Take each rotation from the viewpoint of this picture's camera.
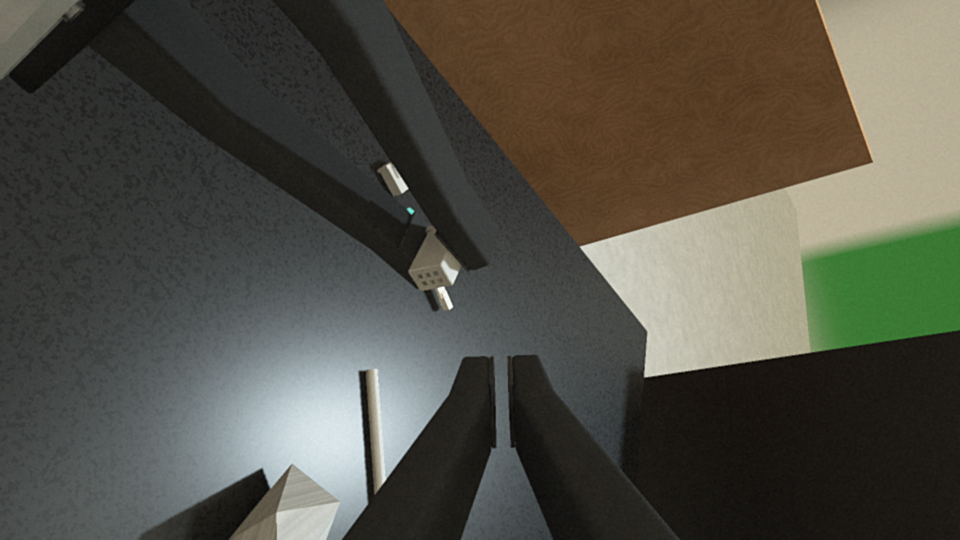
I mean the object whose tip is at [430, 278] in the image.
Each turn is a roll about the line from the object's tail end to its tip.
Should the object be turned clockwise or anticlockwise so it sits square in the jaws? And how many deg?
8° anticlockwise
